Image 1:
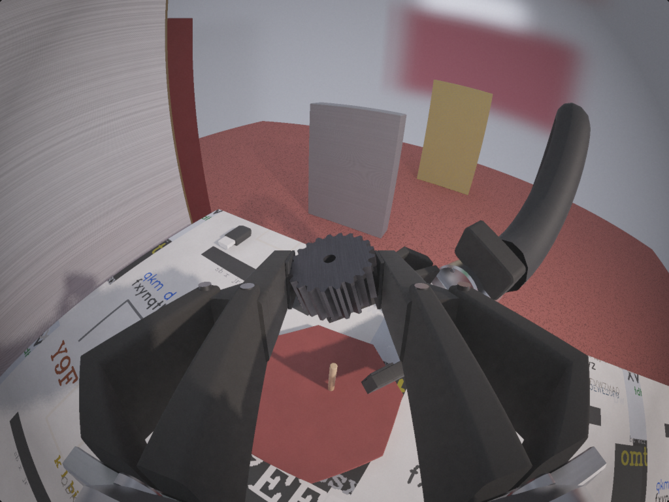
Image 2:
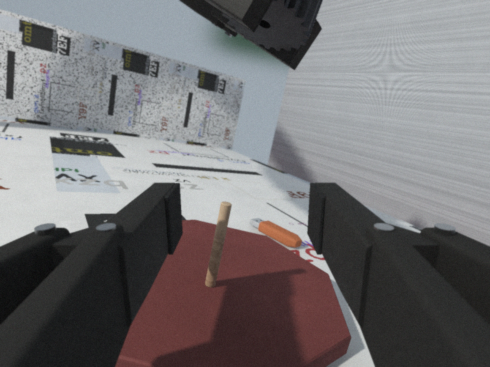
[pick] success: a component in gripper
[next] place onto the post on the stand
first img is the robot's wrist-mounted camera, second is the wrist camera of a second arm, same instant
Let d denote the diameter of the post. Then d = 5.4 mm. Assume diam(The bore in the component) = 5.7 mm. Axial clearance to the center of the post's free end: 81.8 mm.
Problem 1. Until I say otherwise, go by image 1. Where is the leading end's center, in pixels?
(339, 288)

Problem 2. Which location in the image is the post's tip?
(333, 365)

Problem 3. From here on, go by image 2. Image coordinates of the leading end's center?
(264, 24)

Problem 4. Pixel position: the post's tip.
(226, 203)

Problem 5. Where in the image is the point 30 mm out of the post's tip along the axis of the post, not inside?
(238, 142)

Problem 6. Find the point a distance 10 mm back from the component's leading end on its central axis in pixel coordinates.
(272, 3)

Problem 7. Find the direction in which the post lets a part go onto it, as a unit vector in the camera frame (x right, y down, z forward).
[-0.20, 0.96, 0.21]

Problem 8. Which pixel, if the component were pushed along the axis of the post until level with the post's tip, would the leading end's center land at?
(228, 202)

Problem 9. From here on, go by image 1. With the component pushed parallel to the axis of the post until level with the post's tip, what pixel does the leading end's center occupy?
(331, 365)

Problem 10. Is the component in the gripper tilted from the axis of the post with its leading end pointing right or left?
right

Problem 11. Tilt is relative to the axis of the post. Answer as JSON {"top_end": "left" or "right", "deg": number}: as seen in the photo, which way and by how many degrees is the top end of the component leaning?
{"top_end": "left", "deg": 16.9}

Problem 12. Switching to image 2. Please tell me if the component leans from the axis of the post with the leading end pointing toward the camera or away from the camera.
toward

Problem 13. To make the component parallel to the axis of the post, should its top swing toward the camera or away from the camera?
toward
